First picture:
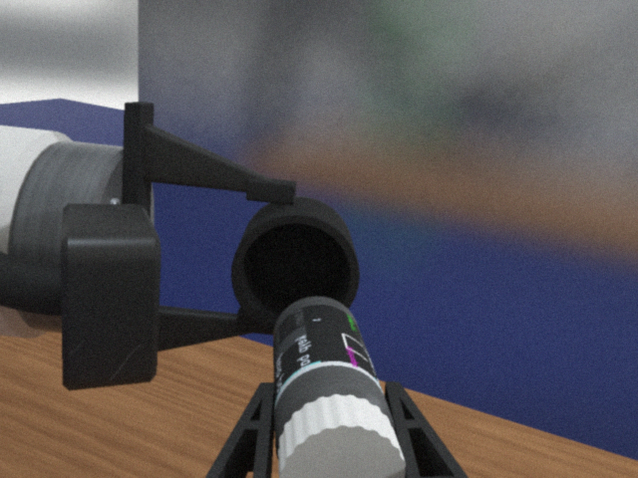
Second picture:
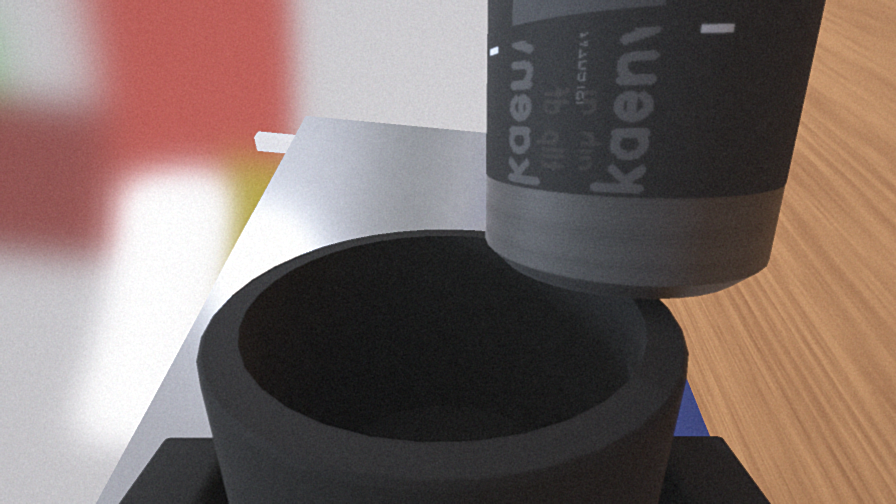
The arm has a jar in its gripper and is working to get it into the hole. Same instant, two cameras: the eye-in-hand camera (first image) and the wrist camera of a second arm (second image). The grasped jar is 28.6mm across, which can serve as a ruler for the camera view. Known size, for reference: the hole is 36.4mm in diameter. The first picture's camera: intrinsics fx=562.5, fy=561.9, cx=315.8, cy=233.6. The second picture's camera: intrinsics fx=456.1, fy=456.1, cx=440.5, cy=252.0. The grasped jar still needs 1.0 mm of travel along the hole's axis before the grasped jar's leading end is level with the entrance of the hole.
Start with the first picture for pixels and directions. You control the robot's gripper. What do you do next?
Swing the jar's tail end 4 degrees left, pivoting on its leading end. Move the jar 6.8 mm left and 20.0 mm to the near side. Then push it straight in.
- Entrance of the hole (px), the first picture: (295, 276)
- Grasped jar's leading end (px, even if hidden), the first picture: (315, 334)
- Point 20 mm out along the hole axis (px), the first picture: (294, 299)
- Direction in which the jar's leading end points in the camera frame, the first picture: [-0.08, -0.25, 0.97]
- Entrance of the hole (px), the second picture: (441, 299)
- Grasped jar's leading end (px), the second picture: (612, 254)
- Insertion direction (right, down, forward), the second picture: [0.01, 0.93, 0.37]
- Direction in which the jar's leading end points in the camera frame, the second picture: [0.02, 0.95, 0.31]
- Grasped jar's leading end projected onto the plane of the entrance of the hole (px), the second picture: (611, 262)
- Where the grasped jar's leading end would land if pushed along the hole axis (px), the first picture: (315, 332)

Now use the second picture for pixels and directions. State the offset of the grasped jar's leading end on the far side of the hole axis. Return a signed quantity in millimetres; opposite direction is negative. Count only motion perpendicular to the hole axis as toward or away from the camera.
+12.6
